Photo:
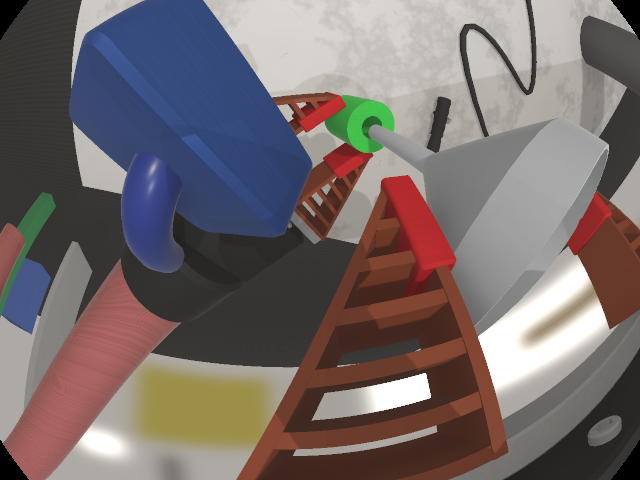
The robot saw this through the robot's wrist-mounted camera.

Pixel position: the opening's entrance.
(372, 127)
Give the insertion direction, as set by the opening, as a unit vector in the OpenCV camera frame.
[-0.33, -0.60, 0.73]
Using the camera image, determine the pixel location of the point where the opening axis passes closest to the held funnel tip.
(374, 128)
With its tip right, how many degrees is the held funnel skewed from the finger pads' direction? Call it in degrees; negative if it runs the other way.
-15
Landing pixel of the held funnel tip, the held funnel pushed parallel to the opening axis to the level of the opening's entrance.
(373, 130)
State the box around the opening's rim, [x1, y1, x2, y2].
[361, 116, 382, 138]
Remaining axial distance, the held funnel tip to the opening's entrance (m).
0.0016 m
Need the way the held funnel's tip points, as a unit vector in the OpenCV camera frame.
[-0.34, -0.63, 0.70]
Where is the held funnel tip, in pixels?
(375, 131)
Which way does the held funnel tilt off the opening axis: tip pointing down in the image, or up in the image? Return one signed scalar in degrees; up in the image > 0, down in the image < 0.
2
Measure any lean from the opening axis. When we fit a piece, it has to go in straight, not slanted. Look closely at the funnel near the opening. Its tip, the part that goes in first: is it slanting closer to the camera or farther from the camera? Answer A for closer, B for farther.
A
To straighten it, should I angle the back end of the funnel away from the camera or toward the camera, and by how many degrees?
Toward the camera, 2 degrees
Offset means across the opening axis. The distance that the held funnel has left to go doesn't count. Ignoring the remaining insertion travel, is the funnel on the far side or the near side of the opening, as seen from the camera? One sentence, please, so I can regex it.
It is on the far side.
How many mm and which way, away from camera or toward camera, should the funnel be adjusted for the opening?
1.1 mm toward the camera.
